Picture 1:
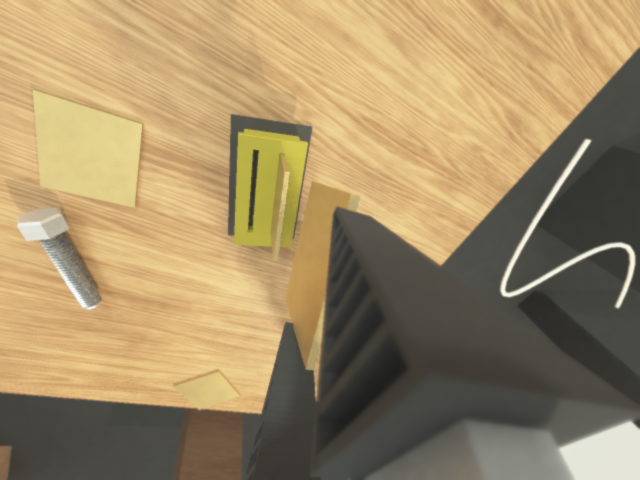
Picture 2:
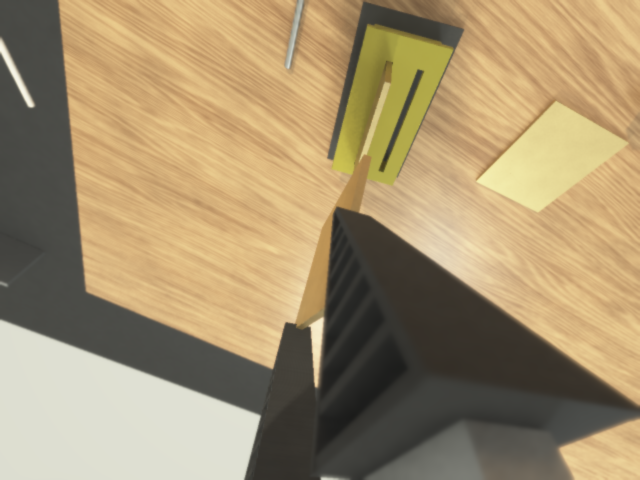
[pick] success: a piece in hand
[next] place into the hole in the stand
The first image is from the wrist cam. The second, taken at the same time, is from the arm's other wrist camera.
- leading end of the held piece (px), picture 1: x=300, y=242
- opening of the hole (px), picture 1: x=252, y=194
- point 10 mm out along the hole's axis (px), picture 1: x=252, y=200
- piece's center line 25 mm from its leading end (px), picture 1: x=310, y=257
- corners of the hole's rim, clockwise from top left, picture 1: x=253, y=149, x=258, y=150, x=252, y=232, x=247, y=232
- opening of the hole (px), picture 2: x=398, y=127
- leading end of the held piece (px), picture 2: x=341, y=199
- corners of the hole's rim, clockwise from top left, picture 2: x=417, y=69, x=424, y=70, x=383, y=172, x=378, y=171
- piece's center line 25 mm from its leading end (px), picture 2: x=329, y=244
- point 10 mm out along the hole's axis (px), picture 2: x=398, y=134
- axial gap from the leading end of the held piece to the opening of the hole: 75.9 mm
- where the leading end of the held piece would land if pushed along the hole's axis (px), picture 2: x=357, y=131
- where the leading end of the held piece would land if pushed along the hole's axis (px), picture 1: x=287, y=185
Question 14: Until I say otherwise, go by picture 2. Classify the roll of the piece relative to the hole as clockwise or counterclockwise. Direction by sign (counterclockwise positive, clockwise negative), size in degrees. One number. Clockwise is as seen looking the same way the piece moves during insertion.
-7
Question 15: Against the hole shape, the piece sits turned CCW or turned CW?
CW
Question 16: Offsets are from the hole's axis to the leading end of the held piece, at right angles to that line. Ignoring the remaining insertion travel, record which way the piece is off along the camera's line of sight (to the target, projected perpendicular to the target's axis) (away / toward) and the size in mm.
Away, 4.4 mm
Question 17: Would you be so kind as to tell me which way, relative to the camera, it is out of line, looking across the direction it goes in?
Away from the camera
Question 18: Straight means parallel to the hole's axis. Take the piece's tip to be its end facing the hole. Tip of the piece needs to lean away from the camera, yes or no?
Yes
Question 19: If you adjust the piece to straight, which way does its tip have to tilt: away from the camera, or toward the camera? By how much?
Away from the camera, 18 degrees
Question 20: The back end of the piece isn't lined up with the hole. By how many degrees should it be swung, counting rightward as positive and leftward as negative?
+4°
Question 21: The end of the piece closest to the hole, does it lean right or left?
It leans right.
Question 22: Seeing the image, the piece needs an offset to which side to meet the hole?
The right
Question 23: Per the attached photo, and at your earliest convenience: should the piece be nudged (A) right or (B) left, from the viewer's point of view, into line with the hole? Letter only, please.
A
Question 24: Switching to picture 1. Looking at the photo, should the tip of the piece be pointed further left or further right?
It should be pointed further right.
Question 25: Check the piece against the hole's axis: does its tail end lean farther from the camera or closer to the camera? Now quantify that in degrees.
18° closer
